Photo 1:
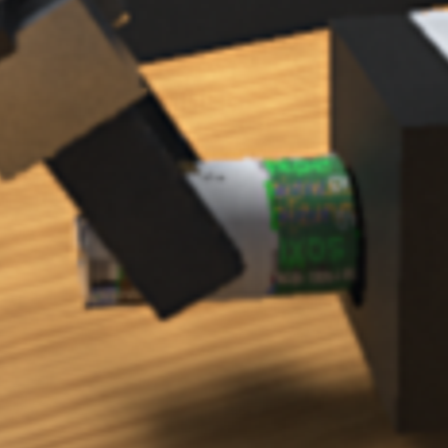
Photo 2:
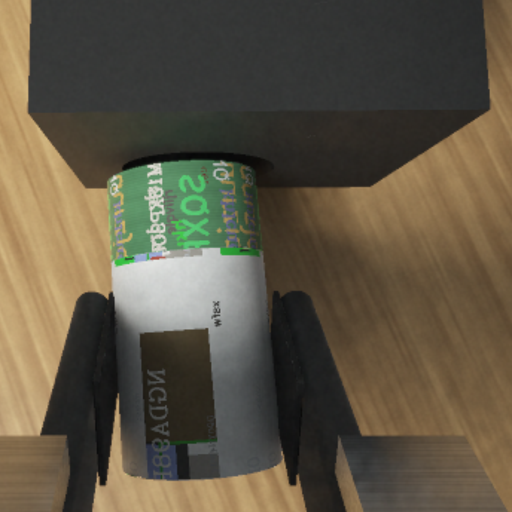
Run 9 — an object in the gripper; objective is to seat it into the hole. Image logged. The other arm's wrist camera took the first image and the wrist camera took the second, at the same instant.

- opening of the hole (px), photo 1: (351, 236)
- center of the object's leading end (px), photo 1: (338, 224)
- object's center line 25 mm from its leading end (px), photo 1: (233, 230)
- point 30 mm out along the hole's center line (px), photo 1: (223, 244)
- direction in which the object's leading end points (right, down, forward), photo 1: [0.99, -0.04, 0.10]
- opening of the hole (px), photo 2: (197, 169)
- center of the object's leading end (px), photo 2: (180, 178)
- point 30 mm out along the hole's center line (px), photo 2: (199, 302)
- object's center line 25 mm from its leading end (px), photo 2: (189, 290)
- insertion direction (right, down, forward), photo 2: [0.00, -0.99, 0.15]
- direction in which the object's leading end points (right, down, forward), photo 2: [-0.07, -0.98, 0.19]
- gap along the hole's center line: 2 mm
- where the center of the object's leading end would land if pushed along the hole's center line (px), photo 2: (180, 167)
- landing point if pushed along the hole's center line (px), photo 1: (347, 223)

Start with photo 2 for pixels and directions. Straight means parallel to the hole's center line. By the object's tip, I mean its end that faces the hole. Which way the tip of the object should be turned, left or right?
It should be turned to the right.

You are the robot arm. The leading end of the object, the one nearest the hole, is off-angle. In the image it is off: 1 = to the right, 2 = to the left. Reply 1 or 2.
2

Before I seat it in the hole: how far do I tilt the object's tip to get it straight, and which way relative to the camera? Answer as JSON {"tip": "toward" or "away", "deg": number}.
{"tip": "toward", "deg": 2}

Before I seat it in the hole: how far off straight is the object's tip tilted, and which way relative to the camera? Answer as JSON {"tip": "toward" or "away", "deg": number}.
{"tip": "away", "deg": 2}

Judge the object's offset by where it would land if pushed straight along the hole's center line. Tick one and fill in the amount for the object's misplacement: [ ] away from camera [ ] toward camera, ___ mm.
Toward camera, 2 mm

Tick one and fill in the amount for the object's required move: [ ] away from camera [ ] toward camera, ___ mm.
Away from camera, 2 mm

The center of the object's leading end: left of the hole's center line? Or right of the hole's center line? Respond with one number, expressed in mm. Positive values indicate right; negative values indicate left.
-4

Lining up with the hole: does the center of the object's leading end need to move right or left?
right
